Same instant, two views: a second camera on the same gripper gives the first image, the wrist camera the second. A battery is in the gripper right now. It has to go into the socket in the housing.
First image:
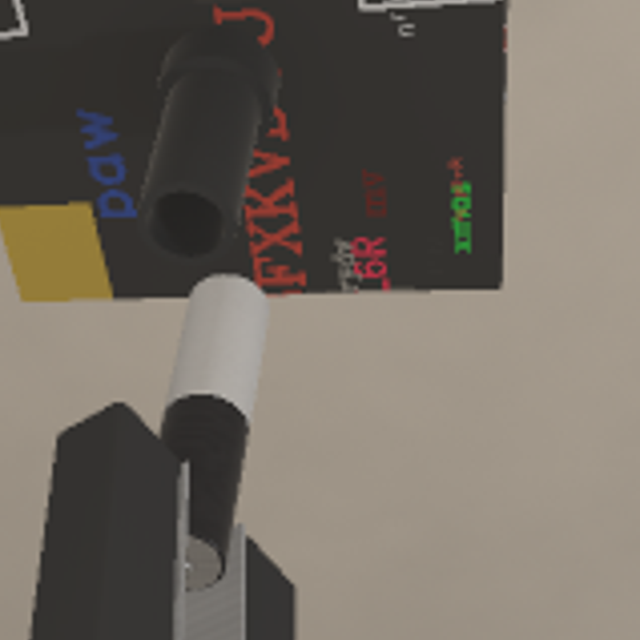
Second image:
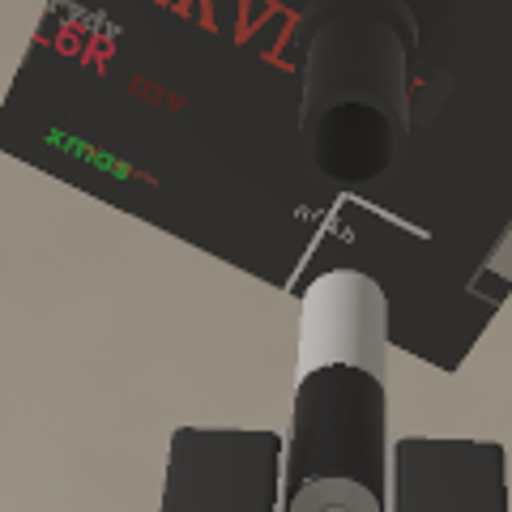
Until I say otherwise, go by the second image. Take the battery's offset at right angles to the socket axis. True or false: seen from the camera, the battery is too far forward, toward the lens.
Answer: False
